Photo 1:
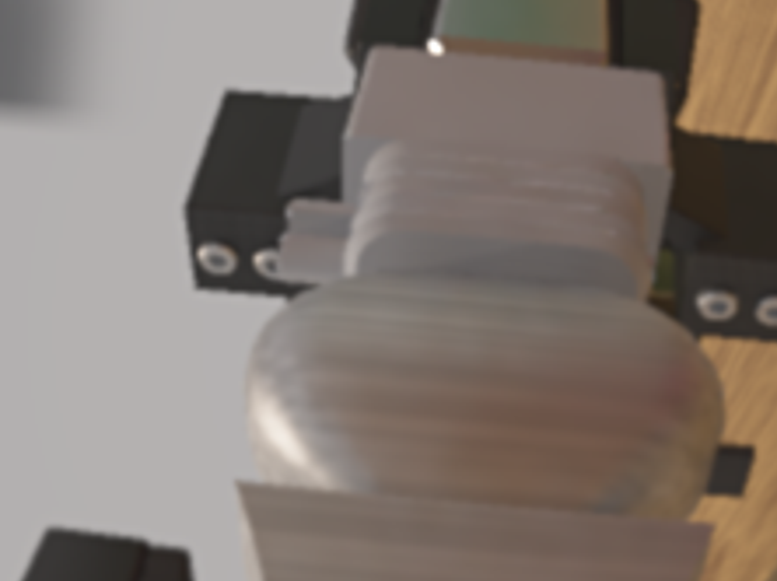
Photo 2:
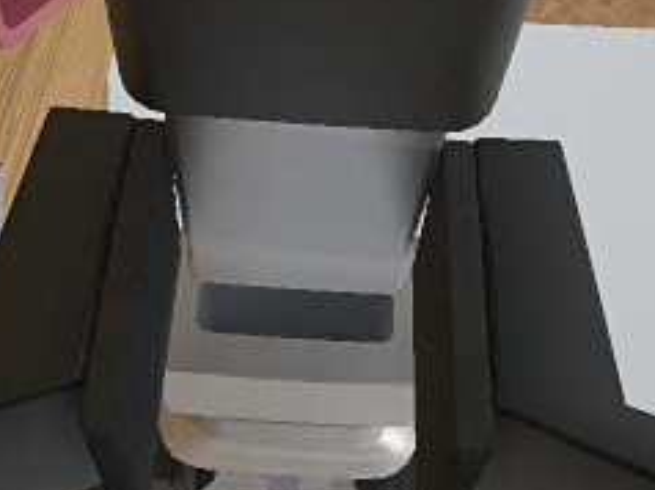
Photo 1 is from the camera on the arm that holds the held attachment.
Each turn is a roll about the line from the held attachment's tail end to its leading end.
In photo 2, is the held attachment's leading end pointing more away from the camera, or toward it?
toward
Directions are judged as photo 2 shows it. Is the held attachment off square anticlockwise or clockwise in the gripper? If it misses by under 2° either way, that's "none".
none
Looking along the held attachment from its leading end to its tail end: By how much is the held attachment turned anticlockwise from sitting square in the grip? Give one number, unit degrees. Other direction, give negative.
0
